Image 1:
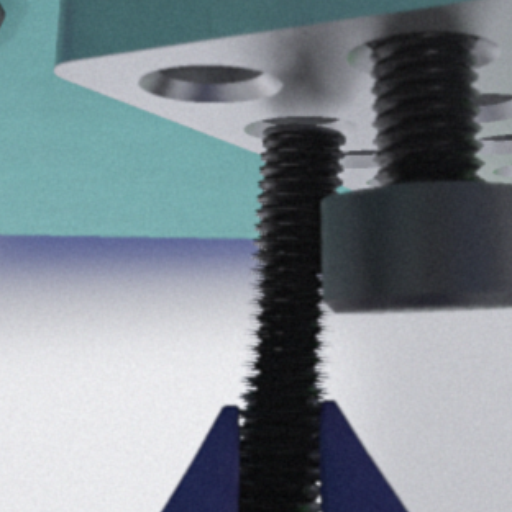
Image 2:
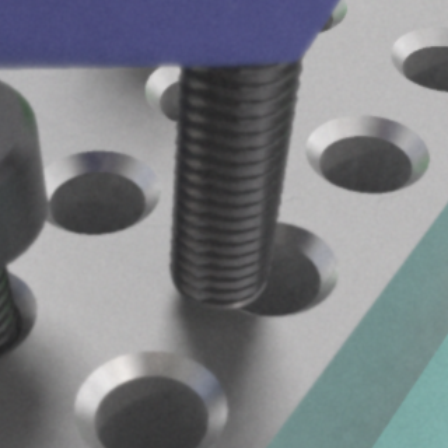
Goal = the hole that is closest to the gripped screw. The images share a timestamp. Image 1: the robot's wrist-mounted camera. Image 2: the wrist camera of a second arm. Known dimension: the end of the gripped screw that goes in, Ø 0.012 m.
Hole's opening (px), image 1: x=301, y=129
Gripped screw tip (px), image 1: x=304, y=133
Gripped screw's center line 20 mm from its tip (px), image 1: x=292, y=281
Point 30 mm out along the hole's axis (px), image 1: x=303, y=342
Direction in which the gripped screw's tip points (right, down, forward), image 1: [0.05, -0.95, 0.29]
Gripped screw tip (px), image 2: x=218, y=275
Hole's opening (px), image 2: x=270, y=267
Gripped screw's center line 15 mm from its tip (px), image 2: x=228, y=182
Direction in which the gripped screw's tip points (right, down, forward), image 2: [-0.07, 0.56, 0.83]
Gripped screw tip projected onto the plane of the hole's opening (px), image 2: x=218, y=288
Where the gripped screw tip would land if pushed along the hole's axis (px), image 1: x=304, y=117
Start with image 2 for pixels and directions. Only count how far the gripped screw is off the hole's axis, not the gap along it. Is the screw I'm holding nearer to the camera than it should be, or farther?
It's nearer than it should be.
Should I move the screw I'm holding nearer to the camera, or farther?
I should move it farther.
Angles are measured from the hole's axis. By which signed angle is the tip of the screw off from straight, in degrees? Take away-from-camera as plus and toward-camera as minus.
+3.8°
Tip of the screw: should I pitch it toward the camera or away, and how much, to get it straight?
Toward, 3.8°
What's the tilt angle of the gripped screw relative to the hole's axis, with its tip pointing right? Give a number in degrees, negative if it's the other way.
-3.3
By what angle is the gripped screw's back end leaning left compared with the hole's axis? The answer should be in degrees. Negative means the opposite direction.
-3.3
